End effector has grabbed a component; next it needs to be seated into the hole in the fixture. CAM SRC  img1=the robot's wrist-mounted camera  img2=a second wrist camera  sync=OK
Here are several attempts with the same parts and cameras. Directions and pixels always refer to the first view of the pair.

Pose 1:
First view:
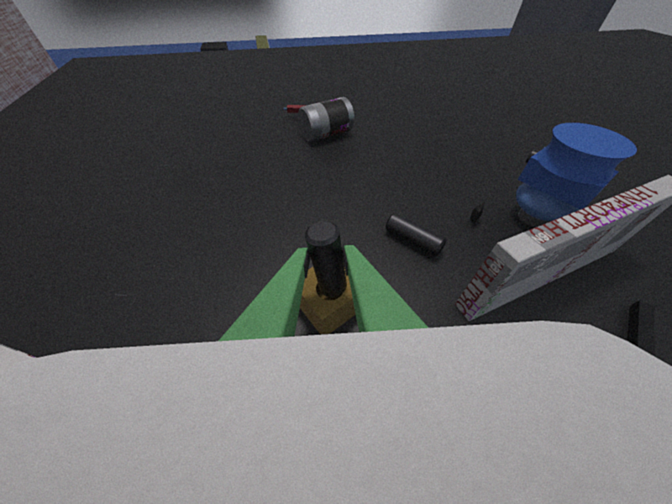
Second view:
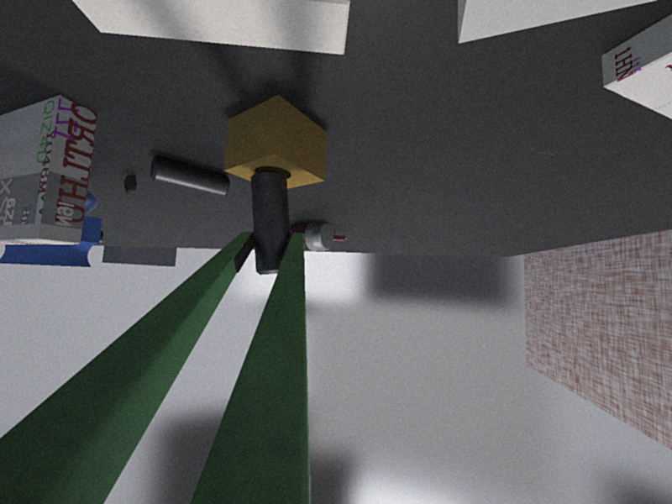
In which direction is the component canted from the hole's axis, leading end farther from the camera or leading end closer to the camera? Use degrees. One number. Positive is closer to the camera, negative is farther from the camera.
2
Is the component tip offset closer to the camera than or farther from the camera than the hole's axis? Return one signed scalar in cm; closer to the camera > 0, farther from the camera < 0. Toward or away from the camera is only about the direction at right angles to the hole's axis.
-0.01
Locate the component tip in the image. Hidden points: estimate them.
(333, 287)

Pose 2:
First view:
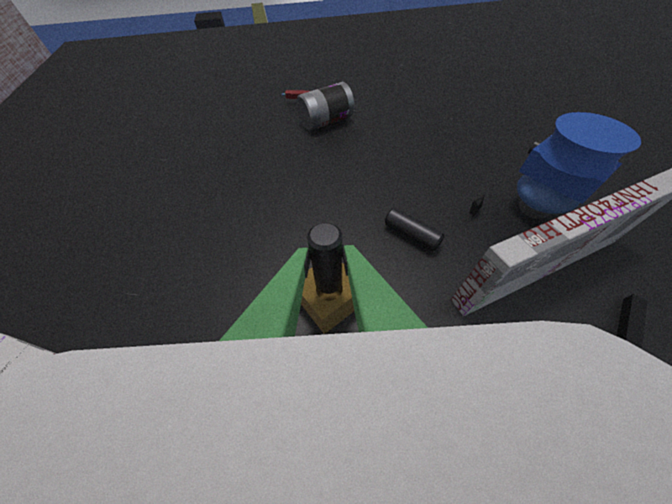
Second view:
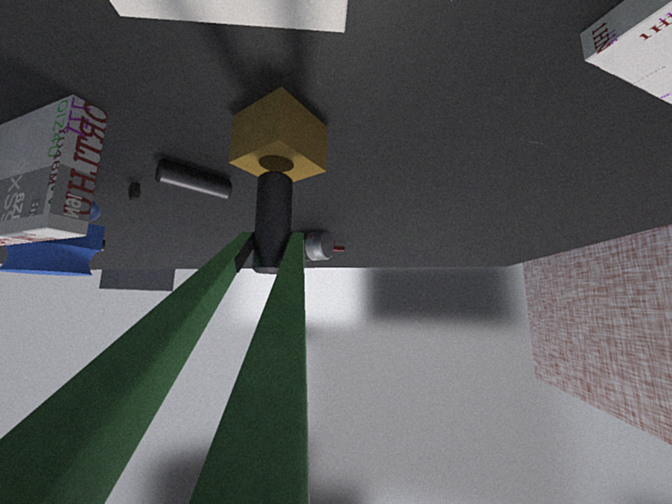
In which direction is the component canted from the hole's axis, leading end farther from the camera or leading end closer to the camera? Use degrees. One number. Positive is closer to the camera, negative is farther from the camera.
0
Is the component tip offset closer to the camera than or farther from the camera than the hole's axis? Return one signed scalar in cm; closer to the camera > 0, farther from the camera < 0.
0.00
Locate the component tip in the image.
(328, 282)

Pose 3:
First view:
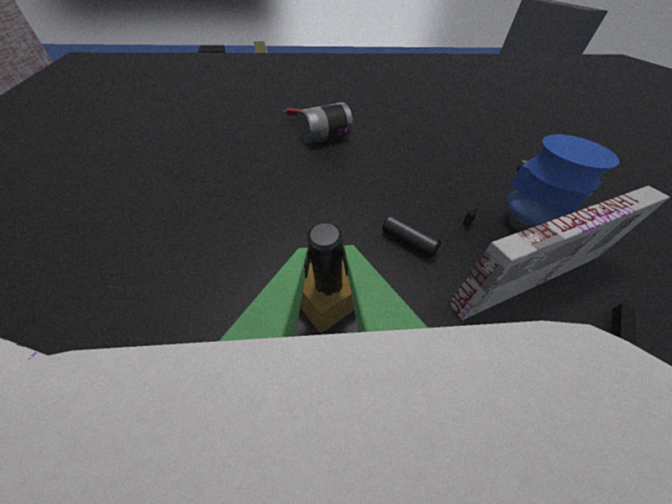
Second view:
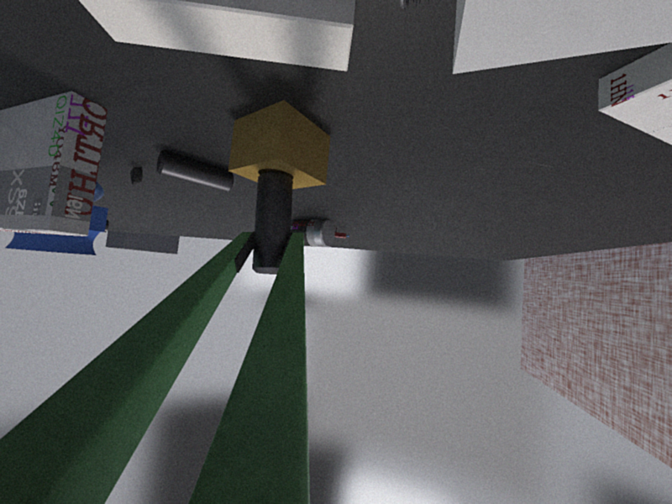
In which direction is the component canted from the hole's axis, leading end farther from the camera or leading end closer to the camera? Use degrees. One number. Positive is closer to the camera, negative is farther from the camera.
-6
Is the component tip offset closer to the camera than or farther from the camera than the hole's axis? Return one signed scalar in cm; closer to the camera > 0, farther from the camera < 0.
0.01
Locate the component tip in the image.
(328, 282)
